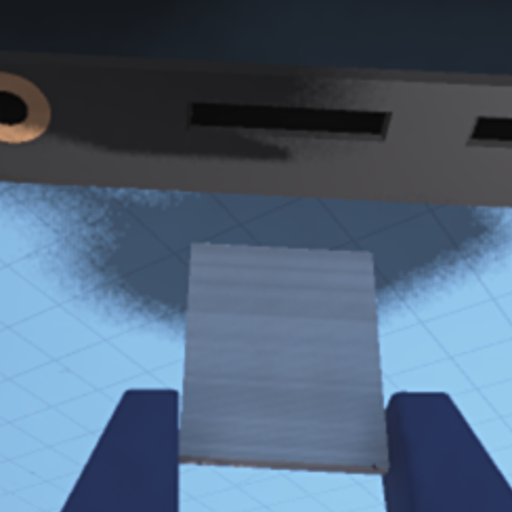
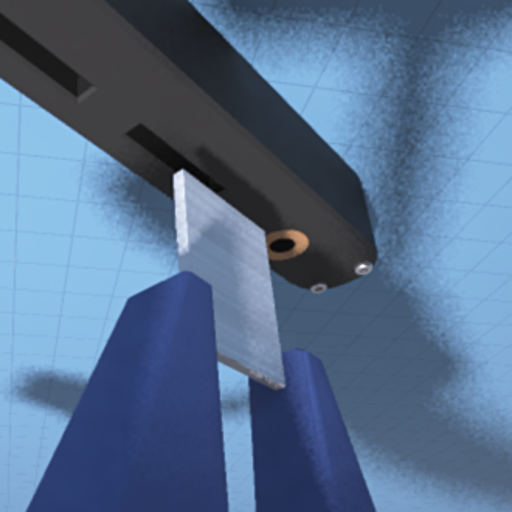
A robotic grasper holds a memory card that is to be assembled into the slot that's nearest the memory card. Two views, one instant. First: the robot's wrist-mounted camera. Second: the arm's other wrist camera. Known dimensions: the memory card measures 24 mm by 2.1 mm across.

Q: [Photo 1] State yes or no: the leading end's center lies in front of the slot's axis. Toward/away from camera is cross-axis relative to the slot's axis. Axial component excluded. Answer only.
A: No

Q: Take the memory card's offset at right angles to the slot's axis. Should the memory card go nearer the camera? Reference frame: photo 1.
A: Yes

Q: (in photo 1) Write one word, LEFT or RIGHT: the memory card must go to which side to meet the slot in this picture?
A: RIGHT
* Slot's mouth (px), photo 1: (287, 122)
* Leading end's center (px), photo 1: (280, 251)
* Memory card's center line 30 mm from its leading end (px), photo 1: (282, 451)
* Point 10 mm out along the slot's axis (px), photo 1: (288, 176)
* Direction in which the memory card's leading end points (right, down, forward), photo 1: [0.06, -0.83, 0.55]
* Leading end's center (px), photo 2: (221, 204)
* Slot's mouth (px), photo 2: (177, 165)
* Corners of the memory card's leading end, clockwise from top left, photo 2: (173, 174), (183, 168), (264, 230), (254, 234)
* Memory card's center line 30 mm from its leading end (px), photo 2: (236, 355)
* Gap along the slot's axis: 14.7 mm
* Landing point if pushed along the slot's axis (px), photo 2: (215, 142)
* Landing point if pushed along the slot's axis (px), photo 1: (280, 172)
